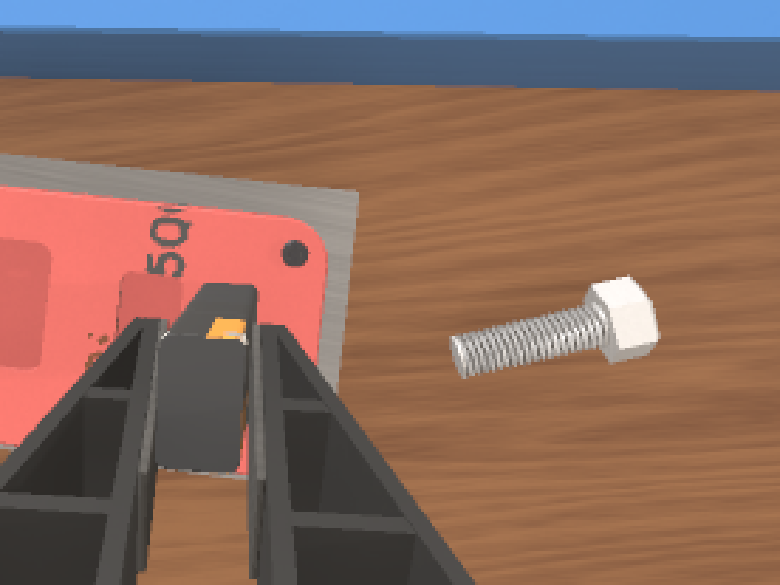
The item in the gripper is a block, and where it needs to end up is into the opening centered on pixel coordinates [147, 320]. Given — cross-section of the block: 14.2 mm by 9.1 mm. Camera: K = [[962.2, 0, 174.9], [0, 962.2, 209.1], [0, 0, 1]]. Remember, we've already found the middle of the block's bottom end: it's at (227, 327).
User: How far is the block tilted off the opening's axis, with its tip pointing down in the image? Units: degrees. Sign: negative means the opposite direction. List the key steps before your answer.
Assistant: Tip at (227, 327)
50 mm back along its center line: (202, 397)
If it were straight, that would be at (221, 394)
The difference has a component of 3.4 px down in the image
At about 9.34 px/mm, that's 3.4 / 9.34 = 0.4 mm
Its tail end leans asin(0.4 / 50) = 0° that way
=> 0

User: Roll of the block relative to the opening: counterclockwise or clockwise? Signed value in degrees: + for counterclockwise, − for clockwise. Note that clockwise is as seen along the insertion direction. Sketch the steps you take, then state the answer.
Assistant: Across its tip, its midline runs from (199, 325) to (256, 329)
Matched to the opening, that would run from (199, 324) to (256, 331)
So it's rolled about 3° counterclockwise
=> 3

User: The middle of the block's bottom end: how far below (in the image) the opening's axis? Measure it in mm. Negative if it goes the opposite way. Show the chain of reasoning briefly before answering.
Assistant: Tip at (227, 327), opening at (147, 320)
Gap along the axis ≈ 1.6 mm
Pushed straight in, it lands at (227, 326)
Its miss has a component of 4.6 px down in the image
Scale that way ≈ 6.21 px/mm
Offset = 4.6 / 6.21 = 0.7 mm
=> 0.7

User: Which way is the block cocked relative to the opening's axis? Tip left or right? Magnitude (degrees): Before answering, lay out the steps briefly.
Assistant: Tip at (227, 327)
50 mm back along its center line: (202, 397)
If it were straight, that would be at (221, 394)
The difference has a component of 19.9 px left
At about 9.38 px/mm, that's 19.9 / 9.38 = 2.1 mm
Its tail end leans asin(2.1 / 50) = 2° that way, so its tip points right
=> right, 2°

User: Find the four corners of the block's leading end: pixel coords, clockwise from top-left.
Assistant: (201, 281), (258, 284), (254, 374), (196, 370)

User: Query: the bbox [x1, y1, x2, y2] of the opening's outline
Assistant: [111, 270, 183, 371]

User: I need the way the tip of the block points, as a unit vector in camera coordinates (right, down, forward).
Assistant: [0.11, -0.03, 0.99]
